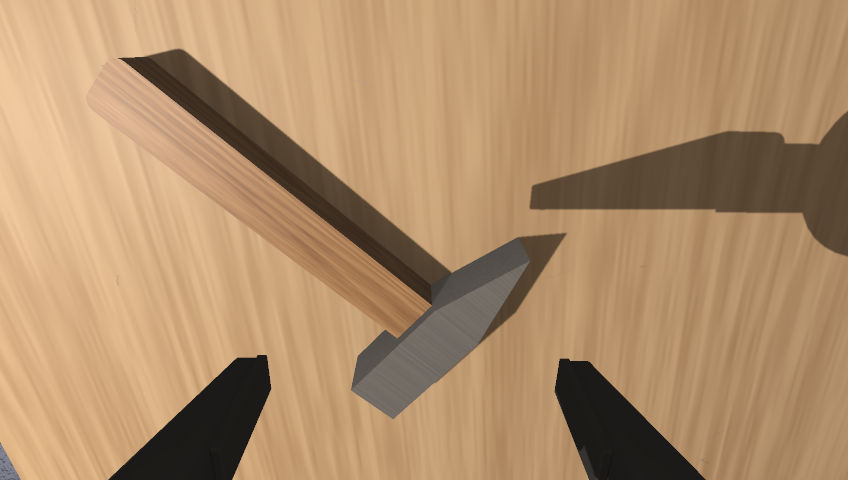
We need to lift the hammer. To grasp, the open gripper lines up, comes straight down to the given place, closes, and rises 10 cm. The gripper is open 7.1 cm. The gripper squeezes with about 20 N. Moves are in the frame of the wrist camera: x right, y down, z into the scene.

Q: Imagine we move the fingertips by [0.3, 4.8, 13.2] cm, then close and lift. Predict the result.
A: A finger catches its edge, and pushes it aside.

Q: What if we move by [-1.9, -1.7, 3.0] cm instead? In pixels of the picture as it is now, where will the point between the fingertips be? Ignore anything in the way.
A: [353, 291]

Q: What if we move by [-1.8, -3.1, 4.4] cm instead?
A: [364, 244]

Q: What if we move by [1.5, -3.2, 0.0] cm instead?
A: [473, 241]
